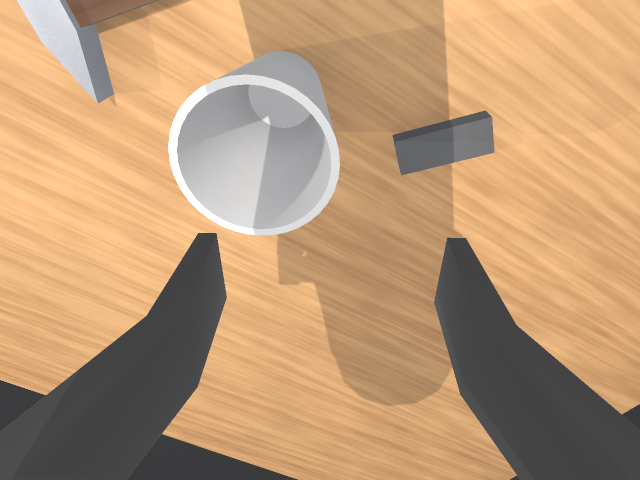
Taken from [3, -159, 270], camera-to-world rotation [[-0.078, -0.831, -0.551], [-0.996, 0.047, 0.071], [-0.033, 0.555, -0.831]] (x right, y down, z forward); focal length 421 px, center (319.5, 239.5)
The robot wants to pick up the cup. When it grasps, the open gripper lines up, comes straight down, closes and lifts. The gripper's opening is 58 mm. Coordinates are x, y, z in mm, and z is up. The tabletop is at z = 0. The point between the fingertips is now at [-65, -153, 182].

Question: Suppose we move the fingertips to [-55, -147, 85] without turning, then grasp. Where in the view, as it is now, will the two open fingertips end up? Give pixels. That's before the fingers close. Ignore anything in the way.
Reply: [253, 117] and [383, 119]

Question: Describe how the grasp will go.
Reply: It's held firmly, and lifts cleanly.
